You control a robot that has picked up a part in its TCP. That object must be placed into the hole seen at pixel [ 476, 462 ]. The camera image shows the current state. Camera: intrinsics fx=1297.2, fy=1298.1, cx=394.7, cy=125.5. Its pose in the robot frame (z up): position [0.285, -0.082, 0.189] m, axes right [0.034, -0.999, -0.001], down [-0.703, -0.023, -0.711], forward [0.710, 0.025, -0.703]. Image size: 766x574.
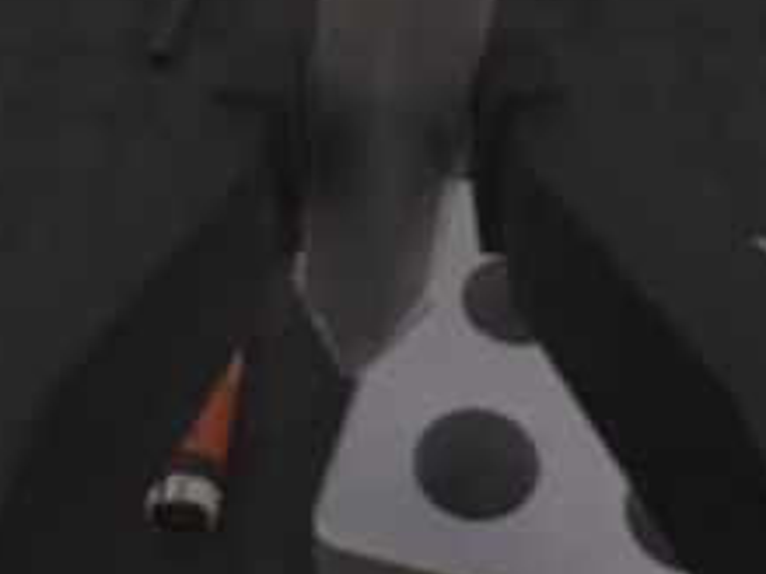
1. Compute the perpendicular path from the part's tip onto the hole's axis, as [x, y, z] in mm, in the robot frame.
[-1.9, -16.2, 0.0]
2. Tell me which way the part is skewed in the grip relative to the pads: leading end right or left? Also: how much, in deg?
left, 7 deg
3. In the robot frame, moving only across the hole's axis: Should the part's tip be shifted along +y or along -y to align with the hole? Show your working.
Move right ≈ 16.2 mm, along [0.00, -1.00, 0.00]
Move farther from the camera ≈ -2.0 mm, along [1.00, 0.00, 0.00]
y: 16.2 × -1.0 + -2.0 × 0.0 = -16.2 mm
Answer: -y
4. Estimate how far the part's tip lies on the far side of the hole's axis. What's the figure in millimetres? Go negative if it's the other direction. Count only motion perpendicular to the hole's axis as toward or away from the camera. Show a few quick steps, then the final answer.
Leading end at [354, 364], hole at [476, 462]
Gap along the axis ≈ 19.5 mm
Pushed straight in, it lands at [358, 447]
Its miss has a component of 12.6 px farther from the camera
Scale that way ≈ 6.45 px/mm
Offset = 12.6 / 6.45 = 2.0 mm
Answer: 2.0
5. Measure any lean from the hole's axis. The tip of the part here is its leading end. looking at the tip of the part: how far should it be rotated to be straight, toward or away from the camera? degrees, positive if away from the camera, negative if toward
+6°
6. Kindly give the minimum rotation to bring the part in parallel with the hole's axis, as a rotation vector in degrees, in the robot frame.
[-6, -6, 0]
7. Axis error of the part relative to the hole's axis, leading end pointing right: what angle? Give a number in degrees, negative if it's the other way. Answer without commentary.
-6
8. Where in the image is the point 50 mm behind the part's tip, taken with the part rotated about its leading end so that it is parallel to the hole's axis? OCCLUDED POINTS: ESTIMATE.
[343, 74]
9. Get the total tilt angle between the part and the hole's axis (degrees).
9 deg
